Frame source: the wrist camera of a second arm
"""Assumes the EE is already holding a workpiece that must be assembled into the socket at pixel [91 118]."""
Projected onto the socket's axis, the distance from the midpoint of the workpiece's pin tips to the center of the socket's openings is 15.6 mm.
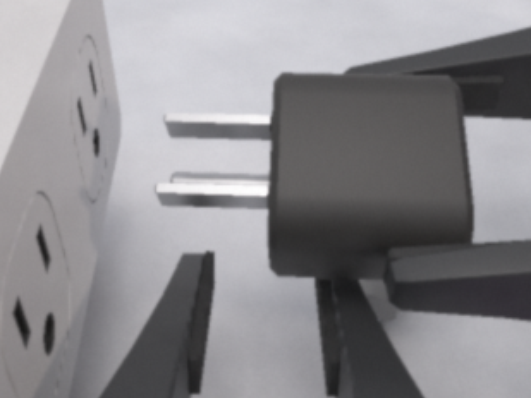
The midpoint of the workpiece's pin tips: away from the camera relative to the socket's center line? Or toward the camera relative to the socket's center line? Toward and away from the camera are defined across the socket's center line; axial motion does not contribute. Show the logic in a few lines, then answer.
Tip at [166, 171], socket at [91, 118]
Gap along the axis ≈ 15.6 mm
Pushed straight in, it lands at [76, 174]
Its miss has a component of 17.1 px toward the camera
Scale that way ≈ 1.27 px/mm
Offset = 17.1 / 1.27 = 13.5 mm
So: Toward
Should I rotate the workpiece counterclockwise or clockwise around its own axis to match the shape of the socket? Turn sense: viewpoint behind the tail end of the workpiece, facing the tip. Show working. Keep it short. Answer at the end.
Across its tip, its midline runs from [162, 210] to [171, 135]
Matched to the socket, that would run from [159, 199] to [173, 146]
So it's rolled about 25° counterclockwise
So: Clockwise
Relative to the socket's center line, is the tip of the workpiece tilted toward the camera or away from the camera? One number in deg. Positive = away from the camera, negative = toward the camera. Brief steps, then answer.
Tip at [166, 171]
30 mm back along its center line: [340, 176]
If it were straight, that would be at [338, 165]
The difference has a component of 2.2 px toward the camera
At about 0.91 px/mm, that's 2.2 / 0.91 = 2.4 mm
Its tail end leans asin(2.4 / 30) = 5° that way, so its tip points away from the camera
So: 5
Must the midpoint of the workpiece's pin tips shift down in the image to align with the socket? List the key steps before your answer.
Tip at [166, 171], socket at [91, 118]
Gap along the axis ≈ 15.6 mm
Pushed straight in, it lands at [76, 174]
Its miss has a component of 55.0 px down in the image
Scale that way ≈ 5.45 px/mm
Offset = 55.0 / 5.45 = 10.1 mm
So: No
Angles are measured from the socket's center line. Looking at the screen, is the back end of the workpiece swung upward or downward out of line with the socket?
downward
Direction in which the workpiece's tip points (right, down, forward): [-1.00, -0.03, 0.05]
